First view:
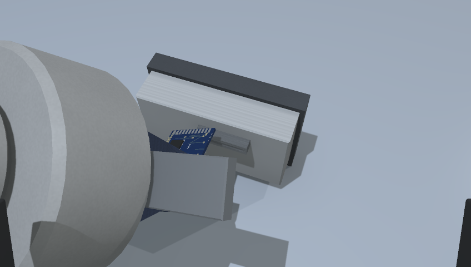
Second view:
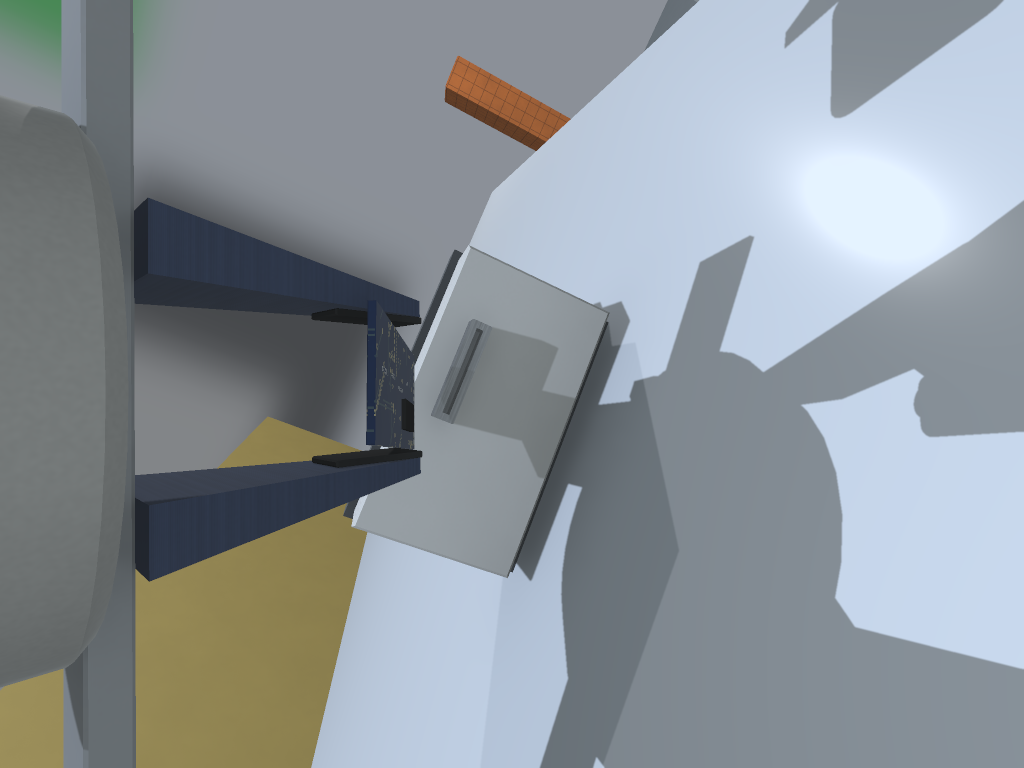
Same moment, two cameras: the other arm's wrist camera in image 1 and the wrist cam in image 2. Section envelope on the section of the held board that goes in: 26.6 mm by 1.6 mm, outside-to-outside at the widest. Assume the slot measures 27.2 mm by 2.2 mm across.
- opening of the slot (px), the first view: (220, 143)
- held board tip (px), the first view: (193, 130)
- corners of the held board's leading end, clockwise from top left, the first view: (172, 130), (215, 127), (216, 129), (173, 132)
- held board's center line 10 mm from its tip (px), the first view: (187, 142)
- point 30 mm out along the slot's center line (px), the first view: (200, 188)
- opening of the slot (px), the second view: (463, 371)
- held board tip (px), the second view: (411, 402)
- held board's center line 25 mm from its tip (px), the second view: (398, 391)
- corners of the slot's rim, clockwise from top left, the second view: (476, 327), (483, 330), (449, 415), (442, 412)
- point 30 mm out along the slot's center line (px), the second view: (482, 368)
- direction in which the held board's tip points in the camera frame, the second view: [-0.05, 0.14, 0.99]
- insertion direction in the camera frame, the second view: [-0.25, 0.00, 0.97]
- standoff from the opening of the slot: 0.003 m
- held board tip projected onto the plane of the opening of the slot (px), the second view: (411, 402)
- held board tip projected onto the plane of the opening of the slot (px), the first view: (196, 125)
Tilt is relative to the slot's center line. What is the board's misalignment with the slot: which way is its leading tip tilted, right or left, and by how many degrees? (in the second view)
Right, 11 degrees
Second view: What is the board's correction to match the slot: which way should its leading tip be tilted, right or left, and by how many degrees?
Left, 11 degrees
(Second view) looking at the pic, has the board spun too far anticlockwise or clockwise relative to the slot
anticlockwise
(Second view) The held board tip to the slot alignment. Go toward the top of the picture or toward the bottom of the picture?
up
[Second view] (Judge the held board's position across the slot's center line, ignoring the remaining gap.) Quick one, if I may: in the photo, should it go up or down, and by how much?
Up, 9 mm
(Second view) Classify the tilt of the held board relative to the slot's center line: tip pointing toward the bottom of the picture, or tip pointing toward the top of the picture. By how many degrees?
8° down
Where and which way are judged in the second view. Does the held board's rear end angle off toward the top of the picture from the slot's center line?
yes
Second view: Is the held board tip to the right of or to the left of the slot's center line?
left
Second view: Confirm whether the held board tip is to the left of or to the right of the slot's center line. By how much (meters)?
0.015 m left
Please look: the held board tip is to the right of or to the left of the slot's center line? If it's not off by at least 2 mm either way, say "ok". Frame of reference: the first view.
left
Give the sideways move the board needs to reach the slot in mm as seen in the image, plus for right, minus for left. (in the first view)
+17 mm
